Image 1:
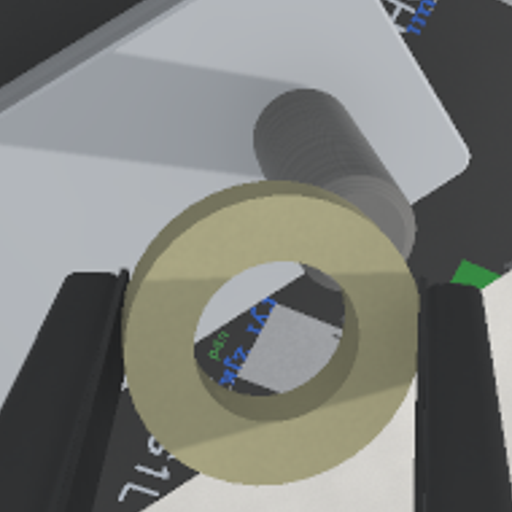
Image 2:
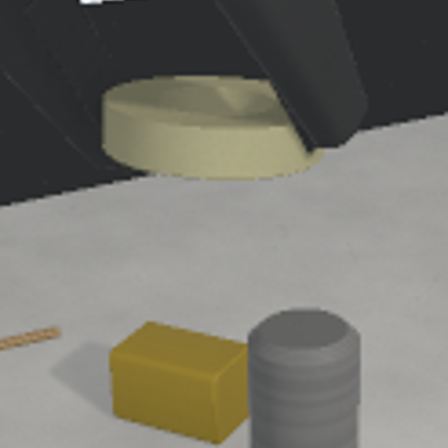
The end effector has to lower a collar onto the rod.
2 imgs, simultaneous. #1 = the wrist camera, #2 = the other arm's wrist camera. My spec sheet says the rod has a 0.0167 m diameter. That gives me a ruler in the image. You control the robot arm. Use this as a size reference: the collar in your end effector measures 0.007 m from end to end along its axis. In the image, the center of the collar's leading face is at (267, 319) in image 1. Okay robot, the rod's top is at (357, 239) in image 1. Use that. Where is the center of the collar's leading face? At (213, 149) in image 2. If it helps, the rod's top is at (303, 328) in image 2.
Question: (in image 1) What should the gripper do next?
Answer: Swing the collar's back end 3.6 degrees left and 5.1 degrees away from the camera, pivoting on its leading end. Move the collar 13.8 mm right and 7.0 mm away from the camera. Then guide it straight on.
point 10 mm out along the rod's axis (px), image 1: (373, 268)
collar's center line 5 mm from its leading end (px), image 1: (274, 335)
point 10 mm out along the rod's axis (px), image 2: (303, 266)
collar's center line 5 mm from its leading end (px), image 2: (214, 115)
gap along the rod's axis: 25.0 mm
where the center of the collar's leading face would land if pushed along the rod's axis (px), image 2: (218, 303)
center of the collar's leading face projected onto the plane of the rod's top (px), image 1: (241, 236)
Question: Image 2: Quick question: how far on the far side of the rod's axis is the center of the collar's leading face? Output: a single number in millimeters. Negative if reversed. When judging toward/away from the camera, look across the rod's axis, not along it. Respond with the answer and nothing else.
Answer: 9.0
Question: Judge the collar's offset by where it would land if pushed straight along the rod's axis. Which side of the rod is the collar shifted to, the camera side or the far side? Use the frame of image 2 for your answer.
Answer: The far side, 9.0 mm.
